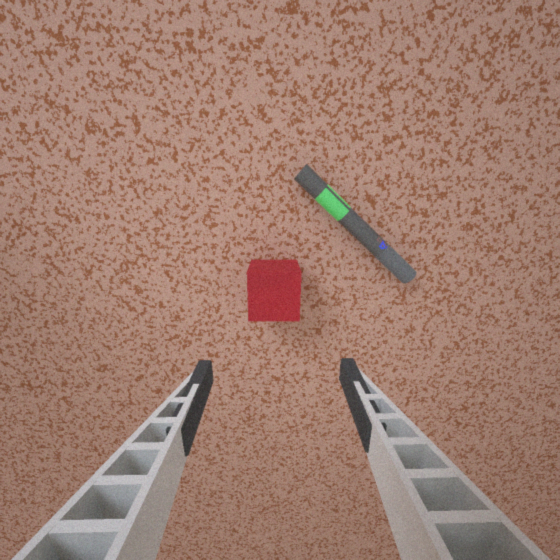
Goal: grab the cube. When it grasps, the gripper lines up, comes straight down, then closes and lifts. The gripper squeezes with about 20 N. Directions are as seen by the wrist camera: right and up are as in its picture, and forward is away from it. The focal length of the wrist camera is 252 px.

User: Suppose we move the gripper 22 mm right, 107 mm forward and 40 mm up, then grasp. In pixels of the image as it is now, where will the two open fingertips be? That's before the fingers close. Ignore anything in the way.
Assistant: (267, 284) and (335, 284)

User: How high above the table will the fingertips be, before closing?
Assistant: 16 mm

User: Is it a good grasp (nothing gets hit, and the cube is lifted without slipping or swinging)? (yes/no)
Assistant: no
